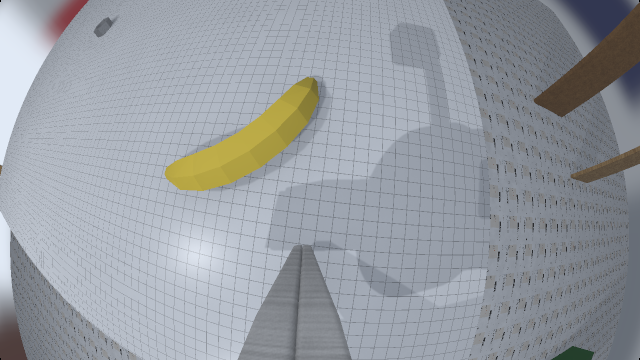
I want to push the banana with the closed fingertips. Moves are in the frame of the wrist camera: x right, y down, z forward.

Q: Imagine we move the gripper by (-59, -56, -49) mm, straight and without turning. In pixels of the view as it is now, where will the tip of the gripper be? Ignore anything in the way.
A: (148, 134)

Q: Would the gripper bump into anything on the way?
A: No.
